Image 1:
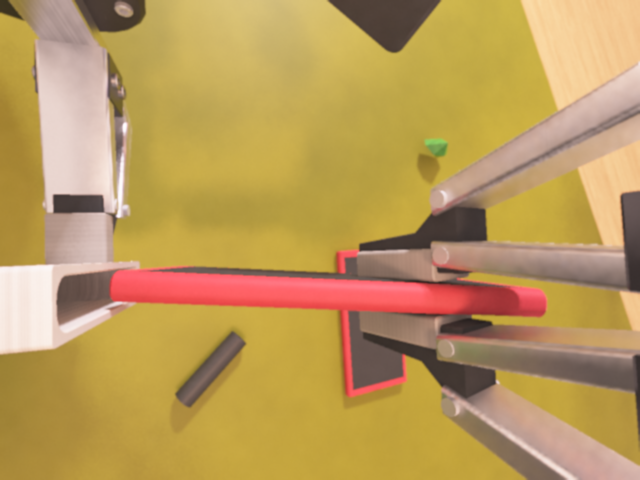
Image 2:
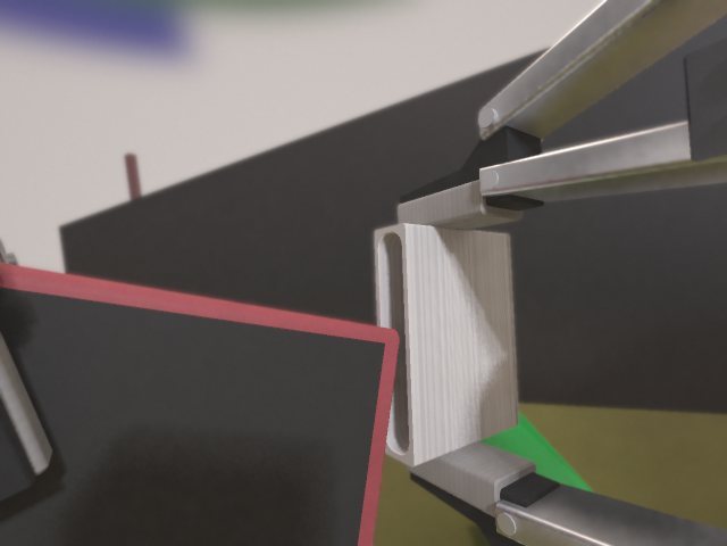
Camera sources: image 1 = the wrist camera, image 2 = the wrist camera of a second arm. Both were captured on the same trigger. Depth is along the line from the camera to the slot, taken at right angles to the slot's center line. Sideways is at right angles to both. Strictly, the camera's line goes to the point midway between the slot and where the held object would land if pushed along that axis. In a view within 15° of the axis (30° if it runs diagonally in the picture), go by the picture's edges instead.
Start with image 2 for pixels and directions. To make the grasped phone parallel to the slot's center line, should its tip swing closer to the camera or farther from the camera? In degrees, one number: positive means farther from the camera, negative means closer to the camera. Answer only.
1

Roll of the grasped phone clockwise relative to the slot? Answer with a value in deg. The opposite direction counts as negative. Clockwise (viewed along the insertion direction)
0

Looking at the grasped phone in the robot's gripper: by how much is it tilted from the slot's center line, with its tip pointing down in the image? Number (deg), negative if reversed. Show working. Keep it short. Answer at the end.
Tip at (379, 440)
50 mm back along its center line: (171, 440)
If it were straight, that would be at (168, 507)
The difference has a component of 64.6 px up in the image
At about 5.63 px/mm, that's 64.6 / 5.63 = 11.5 mm
Its rear end leans asin(11.5 / 50) = 13° that way, so its tip points down in the image
Answer: 13
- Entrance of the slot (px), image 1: (111, 289)
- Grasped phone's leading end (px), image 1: (155, 279)
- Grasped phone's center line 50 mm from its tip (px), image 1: (304, 285)
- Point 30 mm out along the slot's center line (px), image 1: (231, 282)
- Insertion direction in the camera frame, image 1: [-0.96, 0.03, -0.29]
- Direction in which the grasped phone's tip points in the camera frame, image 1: [-1.00, -0.05, -0.08]
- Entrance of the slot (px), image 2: (392, 341)
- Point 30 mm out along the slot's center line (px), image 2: (293, 354)
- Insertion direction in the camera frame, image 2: [0.82, 0.00, 0.58]
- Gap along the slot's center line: 6.3 mm
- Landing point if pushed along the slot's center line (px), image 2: (397, 434)
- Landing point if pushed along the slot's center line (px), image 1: (134, 280)
